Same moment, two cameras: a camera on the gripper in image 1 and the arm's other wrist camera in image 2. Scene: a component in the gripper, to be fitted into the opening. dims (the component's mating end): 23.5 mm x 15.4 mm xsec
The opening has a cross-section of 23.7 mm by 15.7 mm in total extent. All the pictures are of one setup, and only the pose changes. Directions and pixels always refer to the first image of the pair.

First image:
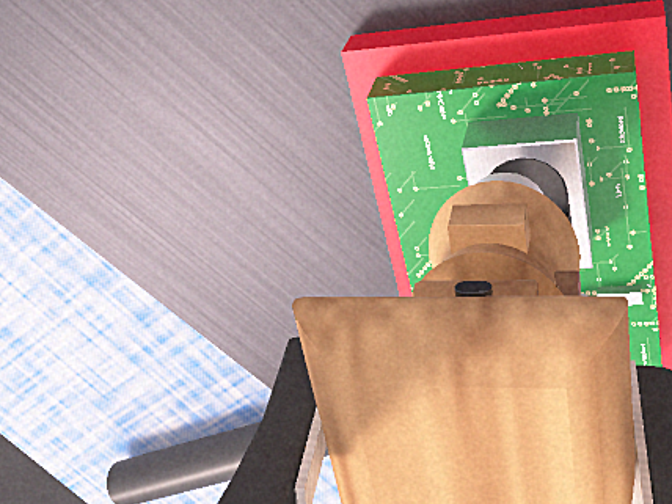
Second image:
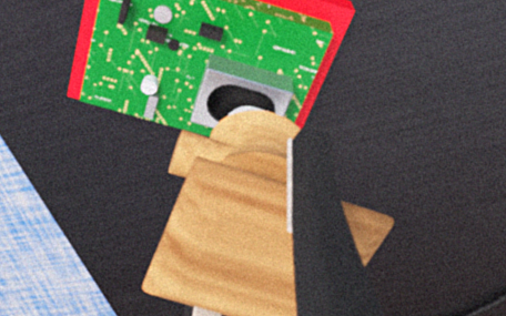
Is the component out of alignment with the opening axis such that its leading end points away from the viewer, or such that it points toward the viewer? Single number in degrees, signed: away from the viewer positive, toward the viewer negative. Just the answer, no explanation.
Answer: 0

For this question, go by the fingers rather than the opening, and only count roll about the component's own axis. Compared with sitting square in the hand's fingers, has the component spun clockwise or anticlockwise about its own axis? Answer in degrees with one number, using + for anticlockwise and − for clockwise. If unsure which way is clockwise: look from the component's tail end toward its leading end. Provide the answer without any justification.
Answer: +9

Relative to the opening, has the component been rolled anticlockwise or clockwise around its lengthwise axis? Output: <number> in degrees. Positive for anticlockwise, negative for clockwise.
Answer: -3
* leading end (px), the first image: (509, 223)

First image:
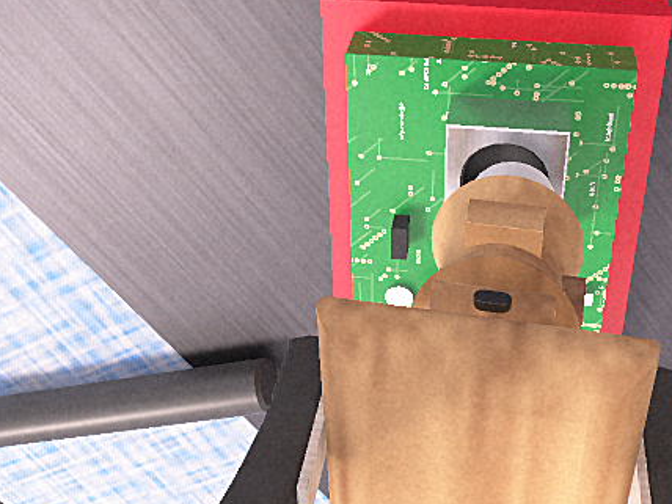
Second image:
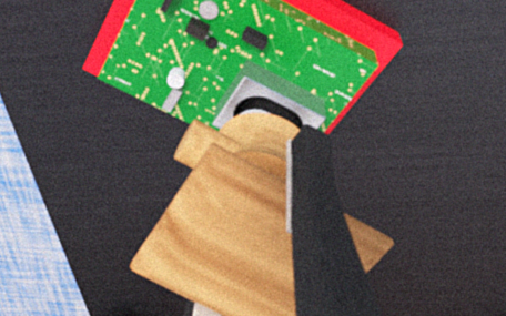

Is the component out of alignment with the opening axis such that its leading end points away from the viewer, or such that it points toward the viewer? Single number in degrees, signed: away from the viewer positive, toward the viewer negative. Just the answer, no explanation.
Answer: -3

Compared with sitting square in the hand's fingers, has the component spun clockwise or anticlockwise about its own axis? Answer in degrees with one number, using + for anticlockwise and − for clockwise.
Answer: 0

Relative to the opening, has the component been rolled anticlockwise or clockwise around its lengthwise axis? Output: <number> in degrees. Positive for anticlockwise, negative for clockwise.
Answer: 0
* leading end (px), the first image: (512, 210)

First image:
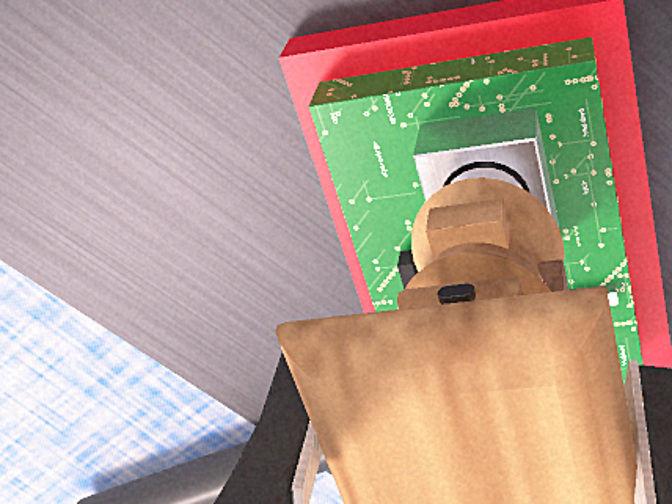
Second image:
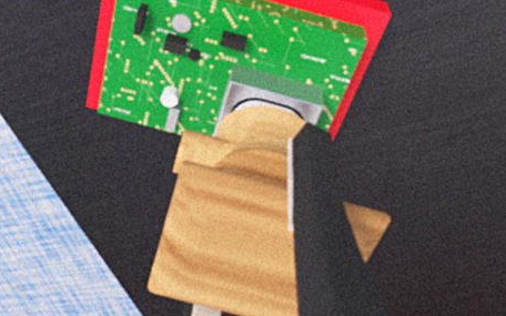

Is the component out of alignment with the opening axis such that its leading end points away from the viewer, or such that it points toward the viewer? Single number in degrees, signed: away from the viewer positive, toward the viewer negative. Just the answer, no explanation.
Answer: 0

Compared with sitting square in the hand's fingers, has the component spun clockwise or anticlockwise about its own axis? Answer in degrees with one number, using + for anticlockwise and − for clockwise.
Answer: +14

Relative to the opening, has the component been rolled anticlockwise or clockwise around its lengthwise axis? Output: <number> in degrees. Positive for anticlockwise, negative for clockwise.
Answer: 0
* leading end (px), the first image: (489, 217)
